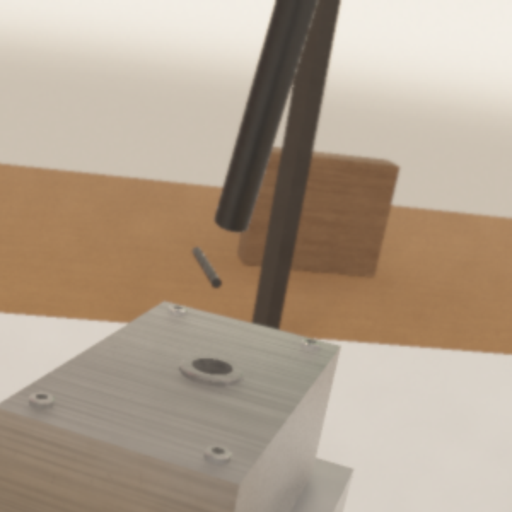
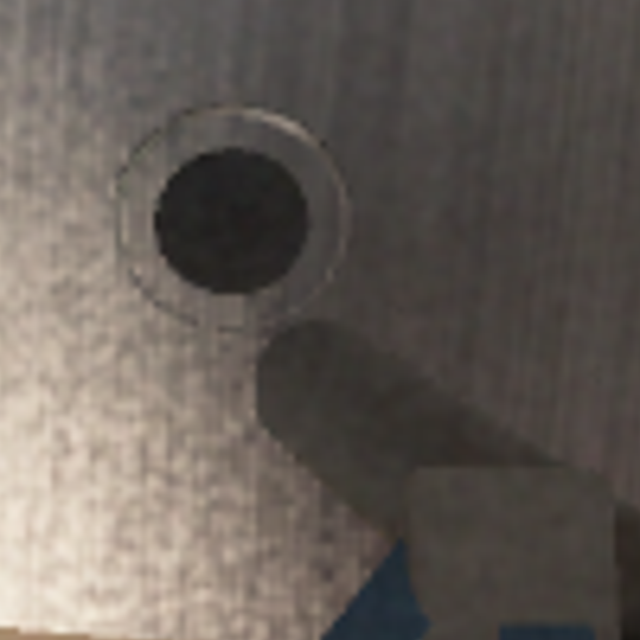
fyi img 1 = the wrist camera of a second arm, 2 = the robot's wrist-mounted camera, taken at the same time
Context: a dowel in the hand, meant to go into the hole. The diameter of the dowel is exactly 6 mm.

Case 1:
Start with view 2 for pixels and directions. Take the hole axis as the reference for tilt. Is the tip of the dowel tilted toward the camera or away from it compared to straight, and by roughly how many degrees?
Away from the camera, 9°
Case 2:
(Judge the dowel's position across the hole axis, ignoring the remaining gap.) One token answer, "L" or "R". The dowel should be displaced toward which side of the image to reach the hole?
L
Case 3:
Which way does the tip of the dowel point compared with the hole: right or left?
Left
